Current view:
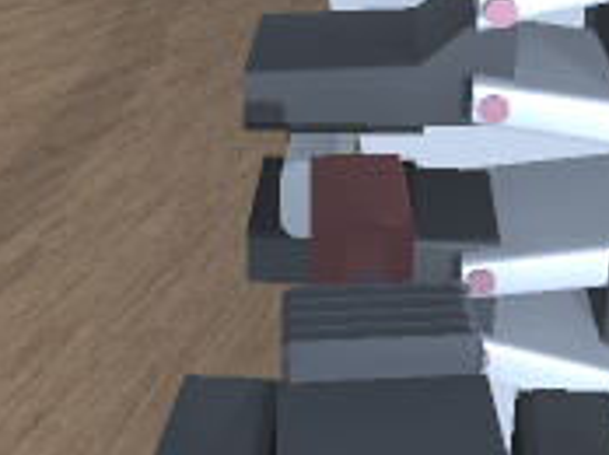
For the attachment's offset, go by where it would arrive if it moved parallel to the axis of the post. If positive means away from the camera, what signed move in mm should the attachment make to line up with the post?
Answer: +1.6 mm

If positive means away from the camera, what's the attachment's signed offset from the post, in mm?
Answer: -1.6 mm

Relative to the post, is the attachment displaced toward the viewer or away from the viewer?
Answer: Toward the viewer

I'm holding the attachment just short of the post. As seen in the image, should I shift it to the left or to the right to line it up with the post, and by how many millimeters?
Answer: To the left, 7.3 mm

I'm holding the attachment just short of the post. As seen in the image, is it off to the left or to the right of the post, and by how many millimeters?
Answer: To the right, 7.3 mm

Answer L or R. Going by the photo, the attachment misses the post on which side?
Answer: R

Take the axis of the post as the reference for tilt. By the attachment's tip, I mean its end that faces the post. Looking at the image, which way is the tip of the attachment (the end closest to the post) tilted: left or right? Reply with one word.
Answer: left

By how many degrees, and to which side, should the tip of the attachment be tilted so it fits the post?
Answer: 7° to the right
